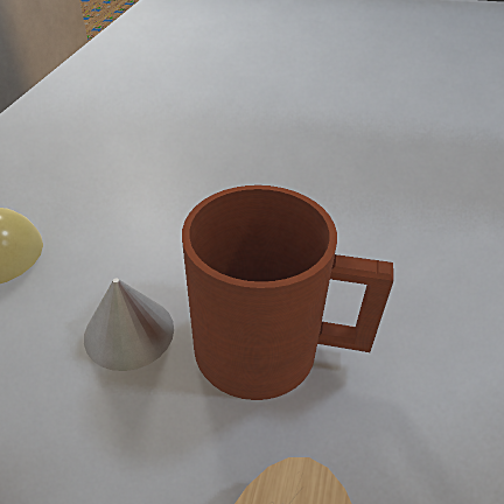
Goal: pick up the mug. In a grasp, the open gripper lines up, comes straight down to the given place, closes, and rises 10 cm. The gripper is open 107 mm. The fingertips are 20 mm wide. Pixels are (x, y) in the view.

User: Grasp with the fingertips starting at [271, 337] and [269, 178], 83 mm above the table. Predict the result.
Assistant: It's held firmly, and lifts cleanly.
